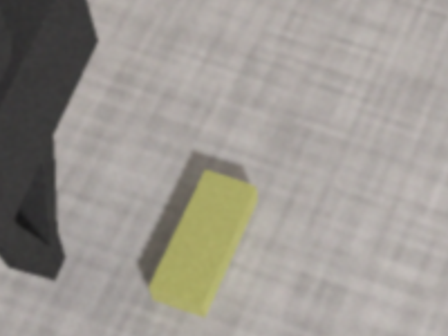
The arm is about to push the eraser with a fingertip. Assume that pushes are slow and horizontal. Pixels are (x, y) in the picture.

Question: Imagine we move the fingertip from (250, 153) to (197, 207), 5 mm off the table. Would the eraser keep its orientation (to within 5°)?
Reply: No
